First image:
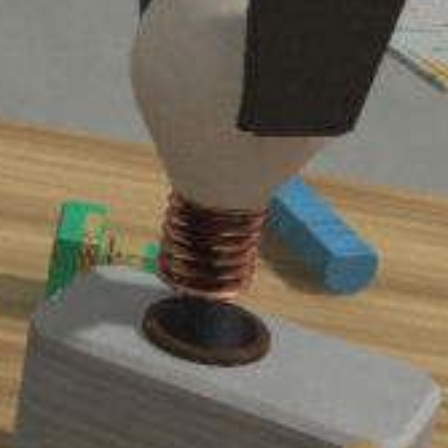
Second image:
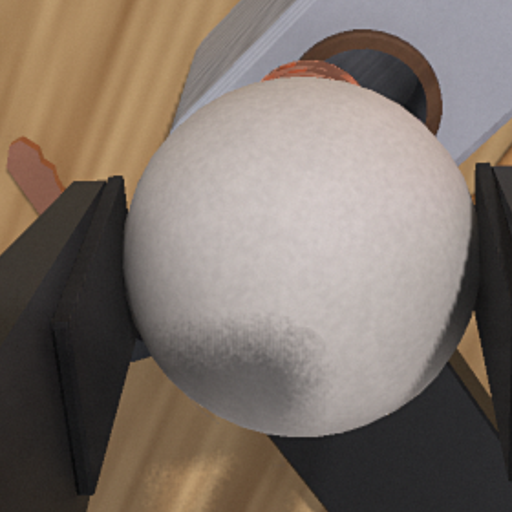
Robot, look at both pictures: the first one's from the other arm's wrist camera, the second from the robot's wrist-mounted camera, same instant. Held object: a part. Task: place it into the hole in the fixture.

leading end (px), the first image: (202, 279)
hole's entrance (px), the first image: (207, 324)
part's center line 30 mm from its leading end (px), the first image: (234, 115)
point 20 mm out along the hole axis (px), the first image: (228, 216)
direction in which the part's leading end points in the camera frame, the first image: [-0.17, 0.91, 0.38]
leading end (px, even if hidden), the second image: (308, 117)
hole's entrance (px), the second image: (362, 110)
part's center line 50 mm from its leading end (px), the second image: (299, 312)
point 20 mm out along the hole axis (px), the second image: (366, 171)
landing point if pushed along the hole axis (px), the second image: (309, 104)
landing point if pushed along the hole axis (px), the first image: (197, 304)
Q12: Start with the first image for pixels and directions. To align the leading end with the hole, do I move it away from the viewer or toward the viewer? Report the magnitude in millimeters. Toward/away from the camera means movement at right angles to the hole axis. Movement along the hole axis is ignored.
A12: toward, 6.8 mm
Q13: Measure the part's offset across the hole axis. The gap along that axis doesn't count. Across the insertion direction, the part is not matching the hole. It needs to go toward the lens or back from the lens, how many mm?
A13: Toward the lens, 6.8 mm.
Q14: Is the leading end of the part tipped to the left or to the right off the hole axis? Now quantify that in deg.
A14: 0°
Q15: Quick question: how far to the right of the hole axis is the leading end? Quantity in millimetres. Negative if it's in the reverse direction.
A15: -2.3
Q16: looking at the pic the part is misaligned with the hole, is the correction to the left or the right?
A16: to the right
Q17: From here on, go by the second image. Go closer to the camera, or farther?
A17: Farther.
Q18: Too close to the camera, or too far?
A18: Too close.
